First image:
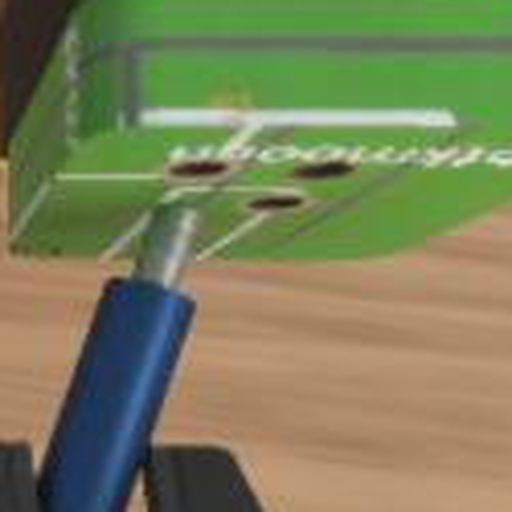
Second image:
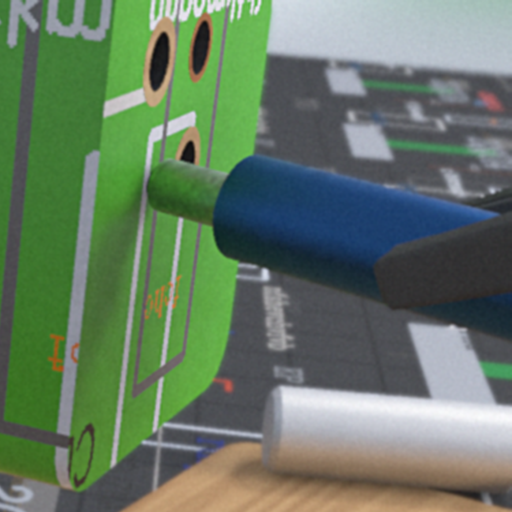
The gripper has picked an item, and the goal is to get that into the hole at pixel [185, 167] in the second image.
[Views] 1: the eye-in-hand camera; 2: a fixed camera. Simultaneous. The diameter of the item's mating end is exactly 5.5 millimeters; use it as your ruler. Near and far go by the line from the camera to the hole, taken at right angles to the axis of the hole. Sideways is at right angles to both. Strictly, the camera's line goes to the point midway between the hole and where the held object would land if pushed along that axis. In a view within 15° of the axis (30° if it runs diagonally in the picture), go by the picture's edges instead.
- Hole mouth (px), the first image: [275, 203]
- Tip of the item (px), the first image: [180, 207]
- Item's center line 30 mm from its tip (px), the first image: [97, 447]
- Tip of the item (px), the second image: [158, 183]
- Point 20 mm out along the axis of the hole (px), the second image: [371, 198]
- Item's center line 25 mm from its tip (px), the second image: [368, 240]
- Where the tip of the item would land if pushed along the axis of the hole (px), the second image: [151, 182]
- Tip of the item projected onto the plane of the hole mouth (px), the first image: [180, 201]
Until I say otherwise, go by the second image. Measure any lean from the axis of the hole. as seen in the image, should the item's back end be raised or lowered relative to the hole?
it should be raised.
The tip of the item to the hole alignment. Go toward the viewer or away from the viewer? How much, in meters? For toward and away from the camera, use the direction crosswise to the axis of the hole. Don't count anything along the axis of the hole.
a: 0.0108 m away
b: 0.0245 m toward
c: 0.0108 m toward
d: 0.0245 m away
a
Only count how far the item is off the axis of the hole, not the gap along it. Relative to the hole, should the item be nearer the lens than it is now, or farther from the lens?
Farther
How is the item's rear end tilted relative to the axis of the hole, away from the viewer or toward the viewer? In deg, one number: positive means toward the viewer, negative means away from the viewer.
18.7
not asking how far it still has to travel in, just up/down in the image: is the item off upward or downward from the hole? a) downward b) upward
a
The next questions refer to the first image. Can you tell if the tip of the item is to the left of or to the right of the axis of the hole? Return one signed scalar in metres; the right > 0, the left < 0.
-0.0103
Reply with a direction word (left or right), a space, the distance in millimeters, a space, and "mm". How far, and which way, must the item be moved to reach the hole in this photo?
right 10.3 mm
